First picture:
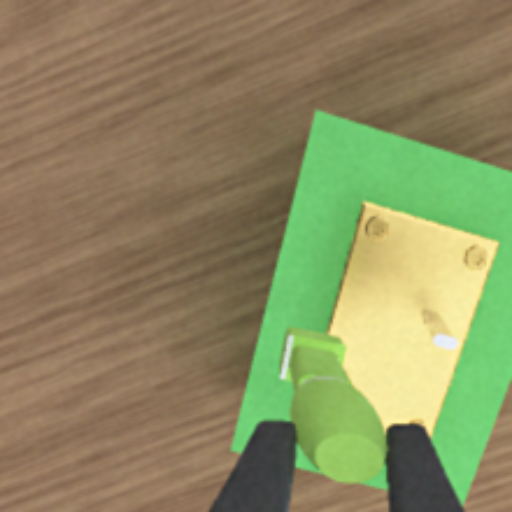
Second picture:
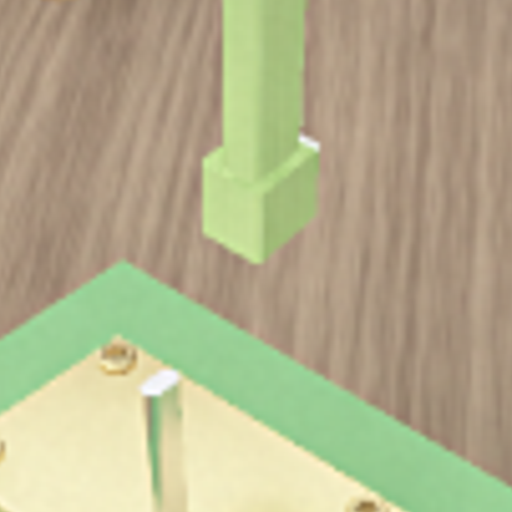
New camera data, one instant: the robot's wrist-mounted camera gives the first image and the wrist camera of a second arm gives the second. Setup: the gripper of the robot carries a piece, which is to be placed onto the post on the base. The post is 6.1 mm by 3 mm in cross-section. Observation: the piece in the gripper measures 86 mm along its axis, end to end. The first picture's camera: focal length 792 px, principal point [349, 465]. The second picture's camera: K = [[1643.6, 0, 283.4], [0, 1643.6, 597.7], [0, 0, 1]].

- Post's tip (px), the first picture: [445, 341]
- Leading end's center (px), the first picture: [309, 352]
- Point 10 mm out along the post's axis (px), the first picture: [451, 352]
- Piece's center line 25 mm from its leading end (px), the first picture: [317, 373]
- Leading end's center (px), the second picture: [259, 224]
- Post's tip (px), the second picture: [159, 382]
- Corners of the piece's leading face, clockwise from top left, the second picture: [201, 233], [261, 183], [317, 216], [258, 266]
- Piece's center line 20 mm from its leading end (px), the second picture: [262, 113]
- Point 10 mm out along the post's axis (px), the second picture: [154, 324]
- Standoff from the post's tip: 2.5 mm
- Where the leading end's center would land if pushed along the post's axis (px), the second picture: [260, 238]
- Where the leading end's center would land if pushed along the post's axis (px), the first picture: [310, 349]
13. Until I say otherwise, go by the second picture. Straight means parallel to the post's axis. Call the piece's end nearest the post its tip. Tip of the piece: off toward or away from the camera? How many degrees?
Away, 6°
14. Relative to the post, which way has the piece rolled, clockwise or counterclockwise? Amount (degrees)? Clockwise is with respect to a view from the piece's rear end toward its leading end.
3 deg counterclockwise
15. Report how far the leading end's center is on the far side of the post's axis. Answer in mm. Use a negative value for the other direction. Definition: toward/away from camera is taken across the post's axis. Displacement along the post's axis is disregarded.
+30.8
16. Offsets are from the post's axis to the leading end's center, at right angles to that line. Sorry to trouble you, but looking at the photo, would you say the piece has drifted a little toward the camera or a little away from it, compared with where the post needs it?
away
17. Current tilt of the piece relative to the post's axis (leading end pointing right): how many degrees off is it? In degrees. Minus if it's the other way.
-2
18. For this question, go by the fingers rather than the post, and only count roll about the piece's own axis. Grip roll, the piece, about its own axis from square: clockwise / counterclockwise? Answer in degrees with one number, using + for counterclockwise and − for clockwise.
-11
